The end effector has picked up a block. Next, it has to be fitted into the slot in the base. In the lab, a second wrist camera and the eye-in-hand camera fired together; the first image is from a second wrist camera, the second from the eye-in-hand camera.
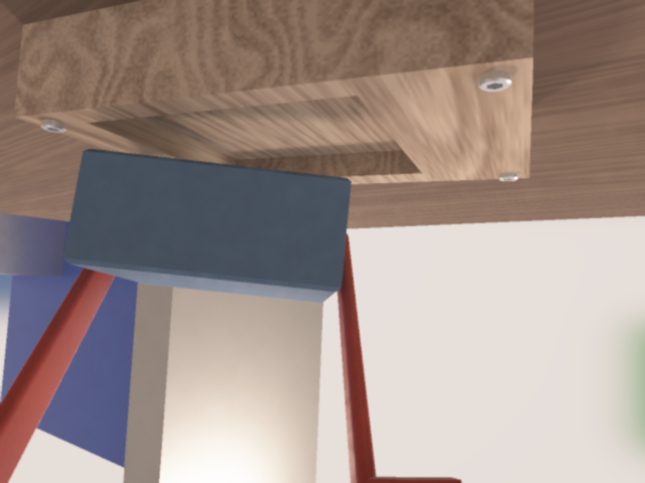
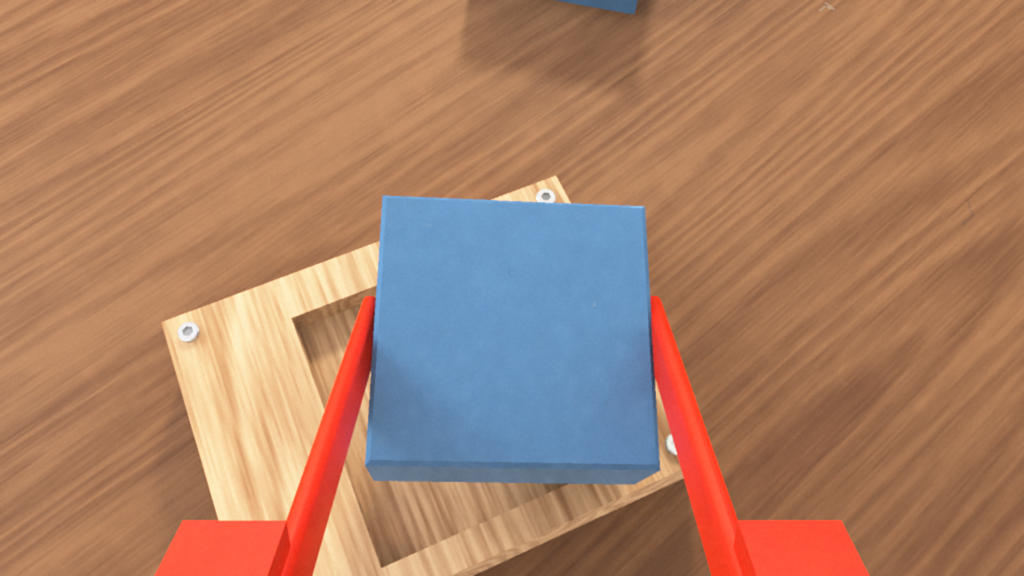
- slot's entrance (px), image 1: [277, 151]
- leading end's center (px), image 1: [234, 195]
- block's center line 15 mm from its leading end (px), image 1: [227, 252]
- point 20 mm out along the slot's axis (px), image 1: [273, 229]
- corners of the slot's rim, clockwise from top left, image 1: [86, 122], [357, 95], [422, 173], [234, 181]
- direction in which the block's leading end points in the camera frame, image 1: [0.10, -0.98, 0.16]
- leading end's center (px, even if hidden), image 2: [506, 357]
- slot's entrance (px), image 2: [461, 382]
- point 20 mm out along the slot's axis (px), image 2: [457, 353]
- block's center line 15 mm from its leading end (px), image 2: [511, 338]
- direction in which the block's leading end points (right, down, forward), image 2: [-0.08, 0.35, 0.93]
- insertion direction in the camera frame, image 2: [-0.02, 0.41, 0.91]
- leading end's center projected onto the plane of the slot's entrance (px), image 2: [505, 374]
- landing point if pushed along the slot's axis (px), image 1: [237, 151]

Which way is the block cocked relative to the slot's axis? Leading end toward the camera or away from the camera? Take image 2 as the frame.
away

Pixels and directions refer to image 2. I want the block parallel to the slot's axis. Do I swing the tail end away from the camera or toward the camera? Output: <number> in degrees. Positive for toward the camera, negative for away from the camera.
-4

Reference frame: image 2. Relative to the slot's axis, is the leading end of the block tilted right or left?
left

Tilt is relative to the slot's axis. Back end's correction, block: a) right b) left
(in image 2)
b

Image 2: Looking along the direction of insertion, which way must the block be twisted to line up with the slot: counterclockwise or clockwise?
counterclockwise

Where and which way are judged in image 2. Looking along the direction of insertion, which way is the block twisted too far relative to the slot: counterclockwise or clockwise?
clockwise

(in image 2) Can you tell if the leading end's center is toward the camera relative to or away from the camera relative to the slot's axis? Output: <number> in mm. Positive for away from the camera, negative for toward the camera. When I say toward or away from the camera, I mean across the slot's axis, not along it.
2

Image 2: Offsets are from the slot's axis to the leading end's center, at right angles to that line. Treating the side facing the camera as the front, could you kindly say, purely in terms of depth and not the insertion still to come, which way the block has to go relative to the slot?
Toward the front
